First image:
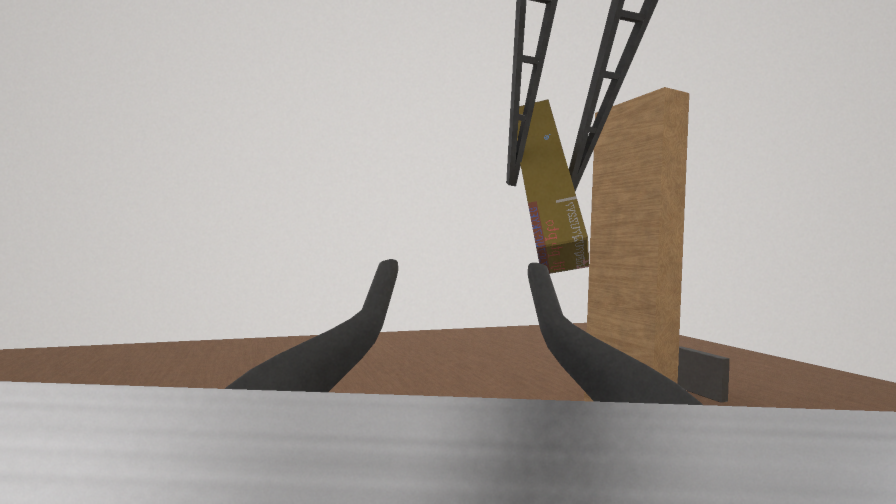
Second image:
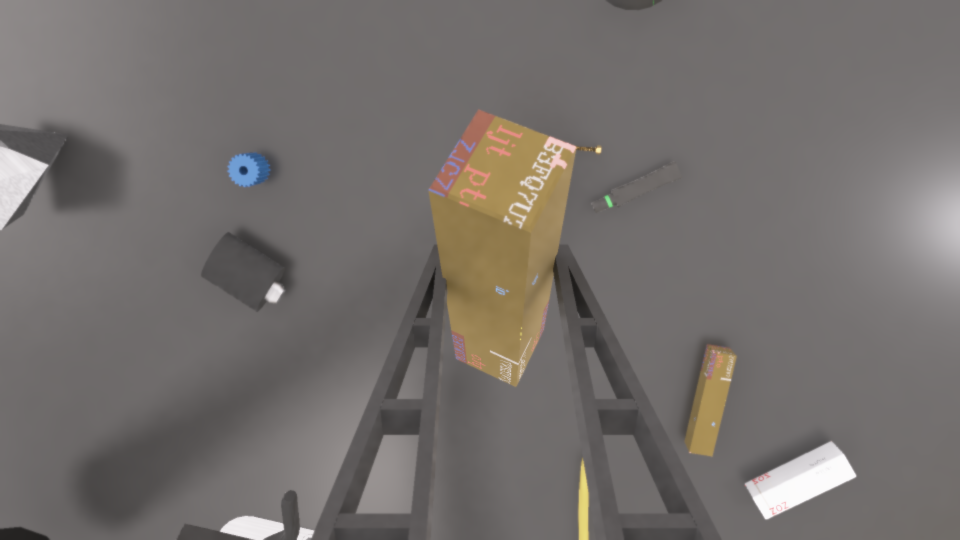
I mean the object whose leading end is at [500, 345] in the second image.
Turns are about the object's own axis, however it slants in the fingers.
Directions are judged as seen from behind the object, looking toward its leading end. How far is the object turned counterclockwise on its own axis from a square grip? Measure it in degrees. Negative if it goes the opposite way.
-26

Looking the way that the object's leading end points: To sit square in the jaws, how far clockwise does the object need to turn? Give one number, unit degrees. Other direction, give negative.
-26
